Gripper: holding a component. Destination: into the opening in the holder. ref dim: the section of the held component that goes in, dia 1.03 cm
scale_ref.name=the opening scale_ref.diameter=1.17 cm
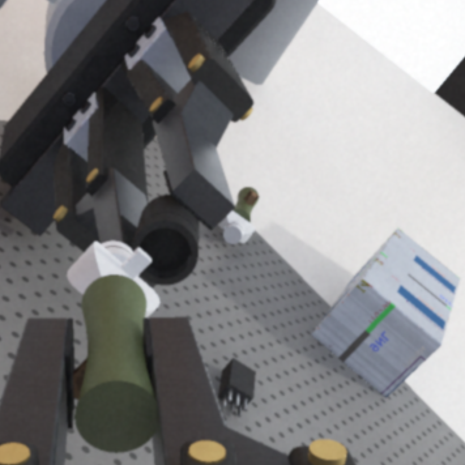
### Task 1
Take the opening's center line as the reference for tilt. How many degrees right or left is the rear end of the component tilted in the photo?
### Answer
7° right.
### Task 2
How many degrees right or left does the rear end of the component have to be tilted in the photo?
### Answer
7° left.
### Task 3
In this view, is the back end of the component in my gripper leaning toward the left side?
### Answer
No
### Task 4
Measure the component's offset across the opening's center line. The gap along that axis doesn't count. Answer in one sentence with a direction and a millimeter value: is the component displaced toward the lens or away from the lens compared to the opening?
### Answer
It is displaced 4 mm away from the lens.
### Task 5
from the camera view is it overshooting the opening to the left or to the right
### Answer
to the left
